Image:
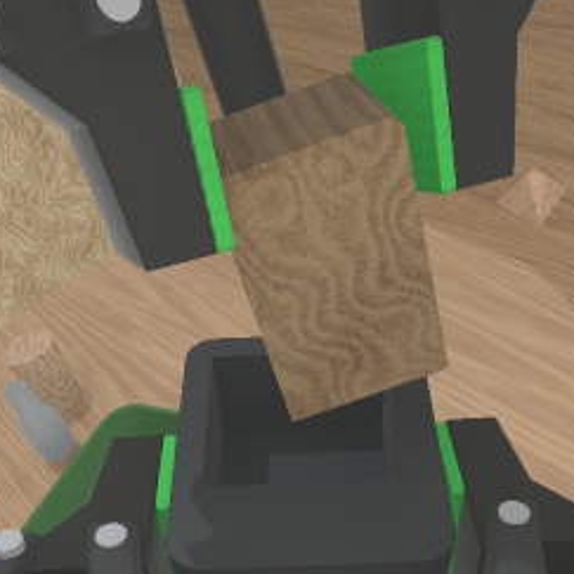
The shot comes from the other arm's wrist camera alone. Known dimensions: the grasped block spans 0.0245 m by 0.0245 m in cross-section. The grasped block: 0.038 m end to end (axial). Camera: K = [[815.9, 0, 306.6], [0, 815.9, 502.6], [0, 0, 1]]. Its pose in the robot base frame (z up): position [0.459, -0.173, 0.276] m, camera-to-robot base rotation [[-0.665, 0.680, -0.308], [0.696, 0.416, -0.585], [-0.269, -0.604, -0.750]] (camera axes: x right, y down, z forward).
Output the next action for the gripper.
Swing the grasped block's rear end 13.9° right and 5.7° to the near side, pivoting on its tip. Roll it 11.1° clockwise, as seen from its rear end. Move the grasped block 9 mm left. Then push it straight in.
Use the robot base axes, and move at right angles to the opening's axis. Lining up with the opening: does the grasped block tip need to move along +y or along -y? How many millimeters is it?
6 mm -y
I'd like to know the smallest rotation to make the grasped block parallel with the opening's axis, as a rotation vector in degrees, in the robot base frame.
[-14, -6, -2]
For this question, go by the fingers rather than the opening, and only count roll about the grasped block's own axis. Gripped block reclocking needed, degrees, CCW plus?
+12.3°
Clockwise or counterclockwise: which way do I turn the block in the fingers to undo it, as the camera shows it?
counterclockwise
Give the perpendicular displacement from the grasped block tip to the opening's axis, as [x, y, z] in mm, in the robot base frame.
[6.1, -5.7, 2.1]
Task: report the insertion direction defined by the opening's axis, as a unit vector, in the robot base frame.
[0.19, -0.15, -0.97]
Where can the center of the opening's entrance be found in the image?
[300, 413]
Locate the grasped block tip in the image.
[352, 358]
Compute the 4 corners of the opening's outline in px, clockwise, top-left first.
[211, 356], [386, 350], [404, 479], [201, 486]
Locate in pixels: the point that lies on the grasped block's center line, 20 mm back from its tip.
[320, 244]
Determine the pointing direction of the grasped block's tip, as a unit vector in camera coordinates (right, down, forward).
[0.26, 0.70, 0.66]
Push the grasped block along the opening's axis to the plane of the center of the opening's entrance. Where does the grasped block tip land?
[350, 410]
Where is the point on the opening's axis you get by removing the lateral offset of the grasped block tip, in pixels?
[298, 361]
